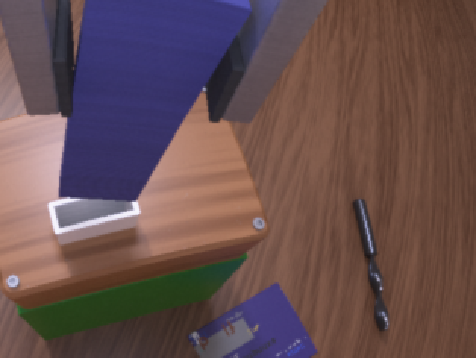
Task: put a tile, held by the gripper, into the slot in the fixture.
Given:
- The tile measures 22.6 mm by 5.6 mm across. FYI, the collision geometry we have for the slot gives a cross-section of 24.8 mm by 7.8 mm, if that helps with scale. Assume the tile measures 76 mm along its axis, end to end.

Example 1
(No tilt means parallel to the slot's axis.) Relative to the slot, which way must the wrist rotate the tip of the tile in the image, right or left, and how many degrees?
Right, 8 degrees

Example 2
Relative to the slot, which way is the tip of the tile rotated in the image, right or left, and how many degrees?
Left, 8 degrees

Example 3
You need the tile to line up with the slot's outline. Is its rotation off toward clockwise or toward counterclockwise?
It's off toward clockwise.

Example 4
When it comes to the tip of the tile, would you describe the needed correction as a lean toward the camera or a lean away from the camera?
Away

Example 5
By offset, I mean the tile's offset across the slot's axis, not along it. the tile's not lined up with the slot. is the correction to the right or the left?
to the left
